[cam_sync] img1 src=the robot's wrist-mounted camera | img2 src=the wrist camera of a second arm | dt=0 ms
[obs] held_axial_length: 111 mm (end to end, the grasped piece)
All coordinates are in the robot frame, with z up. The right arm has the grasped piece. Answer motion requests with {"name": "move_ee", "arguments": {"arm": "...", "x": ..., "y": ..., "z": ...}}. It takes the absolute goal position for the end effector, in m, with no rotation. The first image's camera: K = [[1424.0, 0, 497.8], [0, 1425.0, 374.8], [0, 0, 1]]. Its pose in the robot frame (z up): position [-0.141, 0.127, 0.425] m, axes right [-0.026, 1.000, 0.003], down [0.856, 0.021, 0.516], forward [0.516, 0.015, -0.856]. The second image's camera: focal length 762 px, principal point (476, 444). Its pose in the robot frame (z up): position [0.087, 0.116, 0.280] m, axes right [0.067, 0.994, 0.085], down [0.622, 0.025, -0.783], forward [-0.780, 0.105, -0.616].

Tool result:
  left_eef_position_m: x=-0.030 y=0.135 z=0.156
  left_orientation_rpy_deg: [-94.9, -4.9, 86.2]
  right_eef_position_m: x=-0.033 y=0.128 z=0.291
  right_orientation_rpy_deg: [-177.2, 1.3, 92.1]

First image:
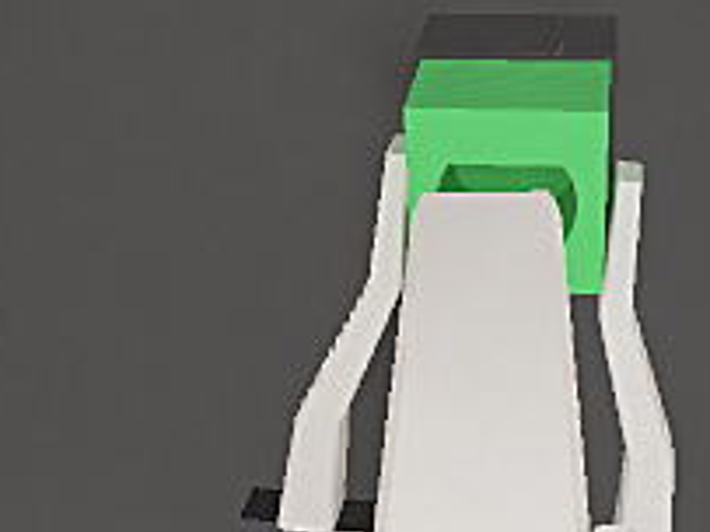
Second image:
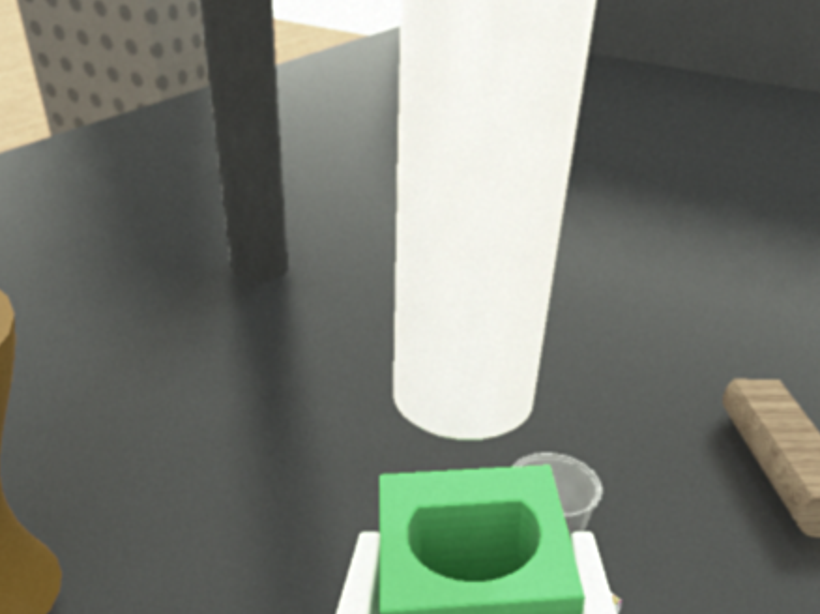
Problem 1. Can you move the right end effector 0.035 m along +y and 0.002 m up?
{"name": "move_ee", "arguments": {"arm": "right", "x": -0.033, "y": 0.163, "z": 0.293}}
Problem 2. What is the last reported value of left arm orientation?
[-94.9, -4.9, 86.2]
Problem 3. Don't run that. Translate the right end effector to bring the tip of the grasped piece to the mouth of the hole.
{"name": "move_ee", "arguments": {"arm": "right", "x": -0.025, "y": 0.132, "z": 0.264}}
